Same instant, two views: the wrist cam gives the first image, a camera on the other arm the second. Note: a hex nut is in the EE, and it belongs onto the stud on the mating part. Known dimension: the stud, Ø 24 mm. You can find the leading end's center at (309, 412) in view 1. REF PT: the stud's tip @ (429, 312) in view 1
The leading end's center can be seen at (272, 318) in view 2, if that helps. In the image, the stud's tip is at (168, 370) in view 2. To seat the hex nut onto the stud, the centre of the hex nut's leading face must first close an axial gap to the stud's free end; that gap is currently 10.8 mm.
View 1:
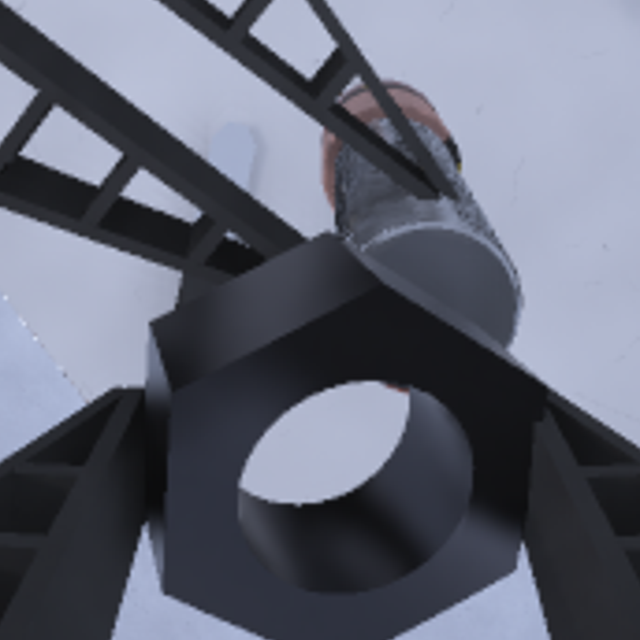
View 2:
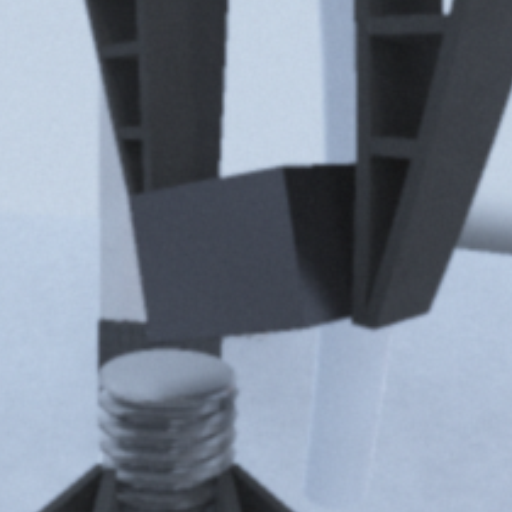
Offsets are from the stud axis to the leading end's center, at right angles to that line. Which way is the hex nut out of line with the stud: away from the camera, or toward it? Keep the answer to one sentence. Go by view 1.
It is out of line away from the camera.

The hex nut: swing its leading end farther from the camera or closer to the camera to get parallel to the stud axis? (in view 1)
Farther

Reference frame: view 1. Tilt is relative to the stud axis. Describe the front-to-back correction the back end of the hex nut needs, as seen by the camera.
Leaning toward the camera

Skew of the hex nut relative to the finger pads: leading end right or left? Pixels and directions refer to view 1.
Left

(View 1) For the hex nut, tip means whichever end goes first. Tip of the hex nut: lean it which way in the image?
Right

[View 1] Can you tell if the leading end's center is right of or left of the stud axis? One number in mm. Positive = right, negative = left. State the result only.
-15.4

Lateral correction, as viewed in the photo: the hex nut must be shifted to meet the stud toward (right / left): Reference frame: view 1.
Right
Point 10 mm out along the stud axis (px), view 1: (437, 340)
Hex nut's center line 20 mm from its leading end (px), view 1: (357, 491)
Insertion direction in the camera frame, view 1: [0.02, -0.18, 0.98]
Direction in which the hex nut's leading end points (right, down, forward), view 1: [-0.24, -0.18, 0.95]
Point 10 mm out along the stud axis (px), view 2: (168, 312)
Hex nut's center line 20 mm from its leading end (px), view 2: (253, 189)
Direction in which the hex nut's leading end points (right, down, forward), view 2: [0.15, 0.99, 0.06]
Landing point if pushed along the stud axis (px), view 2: (269, 384)
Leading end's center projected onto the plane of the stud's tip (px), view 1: (311, 377)
